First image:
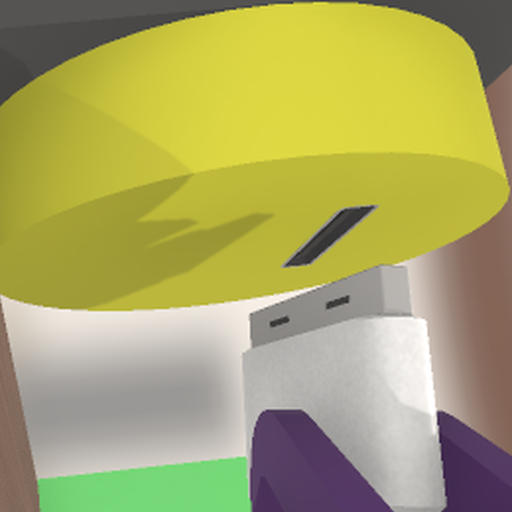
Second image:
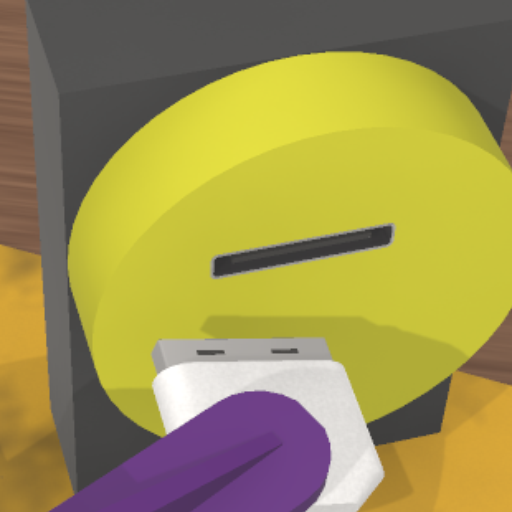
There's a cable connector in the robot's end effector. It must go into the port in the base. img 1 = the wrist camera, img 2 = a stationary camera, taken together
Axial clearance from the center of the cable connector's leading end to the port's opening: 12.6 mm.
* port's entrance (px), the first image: (323, 240)
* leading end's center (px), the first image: (318, 293)
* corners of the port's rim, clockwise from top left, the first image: (282, 267), (343, 208), (376, 205), (308, 264)
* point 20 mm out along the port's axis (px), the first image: (345, 350)
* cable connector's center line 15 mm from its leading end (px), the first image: (325, 390)
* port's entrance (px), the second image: (303, 250)
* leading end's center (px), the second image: (238, 345)
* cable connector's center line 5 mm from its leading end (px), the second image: (246, 366)
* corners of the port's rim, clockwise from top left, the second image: (214, 257), (393, 224), (390, 244), (213, 277)
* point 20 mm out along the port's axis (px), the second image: (337, 327)
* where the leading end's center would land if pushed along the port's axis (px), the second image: (220, 296)
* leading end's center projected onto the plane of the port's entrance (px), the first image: (303, 215)
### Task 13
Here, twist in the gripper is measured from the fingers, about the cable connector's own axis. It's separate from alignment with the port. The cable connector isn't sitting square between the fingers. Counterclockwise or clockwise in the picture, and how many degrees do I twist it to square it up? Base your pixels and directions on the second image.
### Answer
Counterclockwise, 16.9°
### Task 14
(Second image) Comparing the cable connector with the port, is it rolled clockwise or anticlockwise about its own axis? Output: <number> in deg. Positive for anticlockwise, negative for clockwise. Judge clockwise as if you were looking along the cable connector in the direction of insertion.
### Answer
-16.9
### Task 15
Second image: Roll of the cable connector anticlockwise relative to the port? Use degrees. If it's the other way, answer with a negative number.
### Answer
-16.9
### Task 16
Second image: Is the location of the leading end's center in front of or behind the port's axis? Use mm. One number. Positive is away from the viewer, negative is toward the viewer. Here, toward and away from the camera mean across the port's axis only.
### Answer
3
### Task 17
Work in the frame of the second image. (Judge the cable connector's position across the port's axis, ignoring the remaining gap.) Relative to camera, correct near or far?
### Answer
Near
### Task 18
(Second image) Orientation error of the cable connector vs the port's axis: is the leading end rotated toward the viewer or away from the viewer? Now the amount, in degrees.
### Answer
6.0° toward
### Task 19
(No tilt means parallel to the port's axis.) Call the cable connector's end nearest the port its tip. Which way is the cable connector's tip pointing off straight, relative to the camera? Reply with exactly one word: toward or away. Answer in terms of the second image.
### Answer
toward
